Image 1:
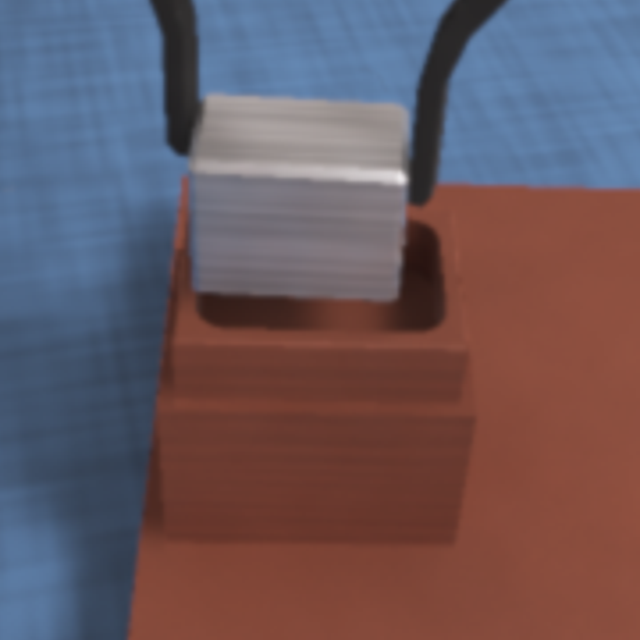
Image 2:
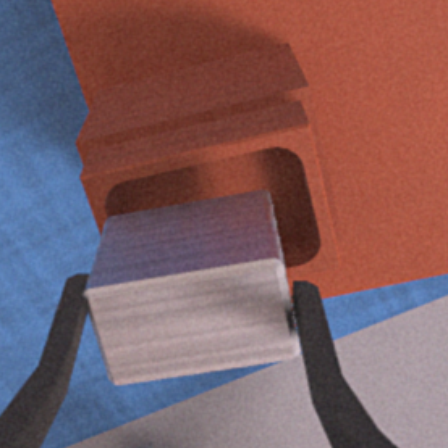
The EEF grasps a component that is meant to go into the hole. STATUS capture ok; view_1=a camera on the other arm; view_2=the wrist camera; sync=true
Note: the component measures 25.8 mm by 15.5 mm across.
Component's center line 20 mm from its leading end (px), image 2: [192, 326]
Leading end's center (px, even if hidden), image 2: [195, 243]
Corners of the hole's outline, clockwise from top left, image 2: [97, 187], [298, 141], [325, 260], [136, 299]
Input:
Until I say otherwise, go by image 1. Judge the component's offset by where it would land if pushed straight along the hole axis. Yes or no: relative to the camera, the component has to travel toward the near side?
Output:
No
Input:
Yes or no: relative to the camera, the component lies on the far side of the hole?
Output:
No
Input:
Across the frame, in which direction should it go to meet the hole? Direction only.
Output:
right
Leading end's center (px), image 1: [298, 260]
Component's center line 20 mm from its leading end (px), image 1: [301, 135]
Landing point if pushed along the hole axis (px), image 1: [297, 275]
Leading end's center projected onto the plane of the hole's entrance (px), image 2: [195, 234]
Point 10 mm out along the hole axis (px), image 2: [214, 260]
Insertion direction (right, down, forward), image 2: [0.03, -0.34, 0.94]
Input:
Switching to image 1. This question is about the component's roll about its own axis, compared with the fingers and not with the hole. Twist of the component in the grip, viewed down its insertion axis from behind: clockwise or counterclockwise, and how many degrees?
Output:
Counterclockwise 14°
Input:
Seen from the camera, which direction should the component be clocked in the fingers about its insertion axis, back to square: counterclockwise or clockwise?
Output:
clockwise
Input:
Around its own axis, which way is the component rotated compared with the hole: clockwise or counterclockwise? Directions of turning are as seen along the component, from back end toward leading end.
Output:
Clockwise
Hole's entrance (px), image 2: [213, 224]
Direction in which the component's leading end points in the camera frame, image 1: [-0.06, 0.77, 0.64]
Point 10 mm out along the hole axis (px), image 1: [324, 213]
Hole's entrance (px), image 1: [321, 271]
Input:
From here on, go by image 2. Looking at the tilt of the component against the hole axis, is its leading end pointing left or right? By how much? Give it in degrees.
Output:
Right, 1 deg
